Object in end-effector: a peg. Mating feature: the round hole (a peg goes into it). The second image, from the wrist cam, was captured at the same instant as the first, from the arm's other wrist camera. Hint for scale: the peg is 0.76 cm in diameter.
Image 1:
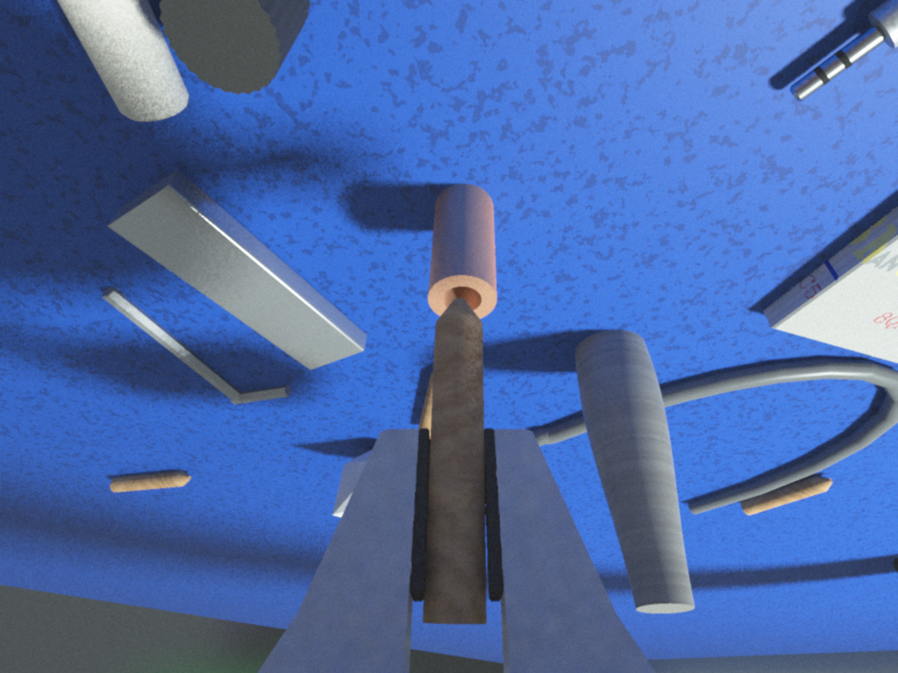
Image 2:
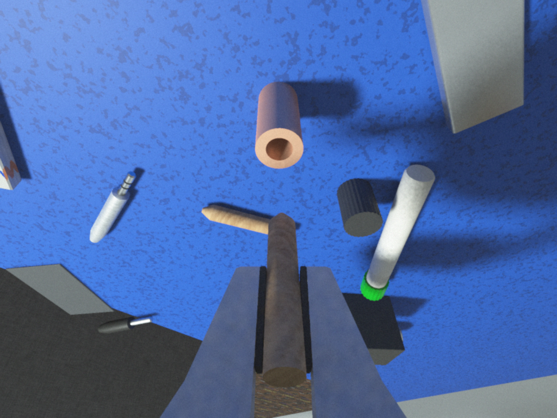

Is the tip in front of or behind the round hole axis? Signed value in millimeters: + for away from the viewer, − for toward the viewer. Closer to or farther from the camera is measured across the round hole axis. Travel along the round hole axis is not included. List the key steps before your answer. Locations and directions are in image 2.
Image 2: tip at (281, 215), round hole at (279, 149)
Image 1: tip at (459, 301), round hole at (462, 299)
Let g be the gap along the axis, d the offset away from image 2's camera, and s the offset to the right in image 2
s ≈ 0.2 mm
In image 2 it looks 18.8 mm out along the axis: 0.58 g + 0.82 d = 18.8
In image 1 it looks 0.3 mm out along the axis: 0.74 g - 0.67 d + 0.01 s = 0.3
Solving: g = 12.9 mm, d = 13.8 mm
=> 13.8

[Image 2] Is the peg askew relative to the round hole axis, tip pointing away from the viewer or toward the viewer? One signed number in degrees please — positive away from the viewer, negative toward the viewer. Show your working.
If it were straight, the peg would be seen about 47° from end-on
It's seen about 38° from end-on
Its back end leans 47 - 38 = 9° toward the viewer, so its tip points away from the viewer
=> 9

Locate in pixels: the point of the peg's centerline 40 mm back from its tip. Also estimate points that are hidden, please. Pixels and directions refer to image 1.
(455, 574)

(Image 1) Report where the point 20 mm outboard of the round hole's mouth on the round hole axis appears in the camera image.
(460, 383)

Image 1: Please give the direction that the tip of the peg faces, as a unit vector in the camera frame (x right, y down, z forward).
[0.02, -0.88, 0.48]

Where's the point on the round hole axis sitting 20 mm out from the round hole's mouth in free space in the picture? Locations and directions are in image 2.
(280, 197)

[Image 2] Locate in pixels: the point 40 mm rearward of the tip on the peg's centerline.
(284, 348)

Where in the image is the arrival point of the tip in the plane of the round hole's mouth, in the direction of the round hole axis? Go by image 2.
(280, 185)

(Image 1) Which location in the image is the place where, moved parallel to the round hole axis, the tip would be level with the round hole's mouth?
(460, 247)
